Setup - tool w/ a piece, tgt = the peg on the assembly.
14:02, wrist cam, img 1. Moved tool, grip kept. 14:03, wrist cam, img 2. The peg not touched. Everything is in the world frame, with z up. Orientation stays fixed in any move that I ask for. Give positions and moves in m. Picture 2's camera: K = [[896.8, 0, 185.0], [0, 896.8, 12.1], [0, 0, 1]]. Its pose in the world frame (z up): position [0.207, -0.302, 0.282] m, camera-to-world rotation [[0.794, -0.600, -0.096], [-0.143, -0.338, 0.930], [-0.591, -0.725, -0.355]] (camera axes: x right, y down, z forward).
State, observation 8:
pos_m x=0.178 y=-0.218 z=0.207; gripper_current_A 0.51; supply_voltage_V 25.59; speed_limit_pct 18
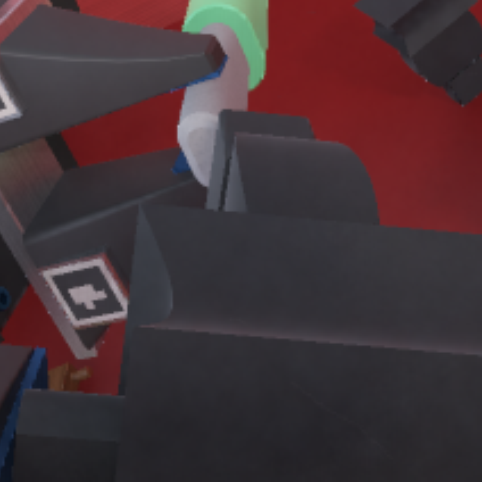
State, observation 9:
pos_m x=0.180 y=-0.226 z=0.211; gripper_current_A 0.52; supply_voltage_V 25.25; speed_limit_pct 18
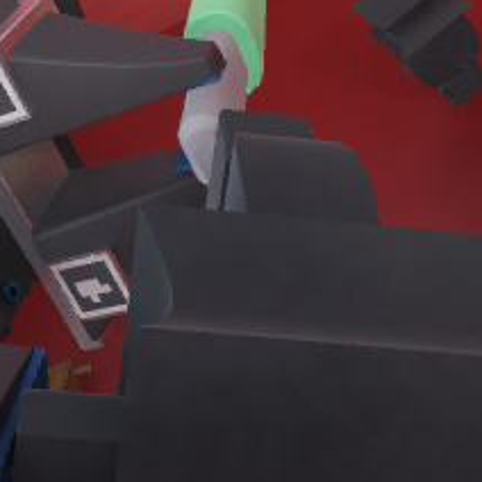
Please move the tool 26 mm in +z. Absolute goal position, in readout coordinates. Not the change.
x=0.180 y=-0.226 z=0.237
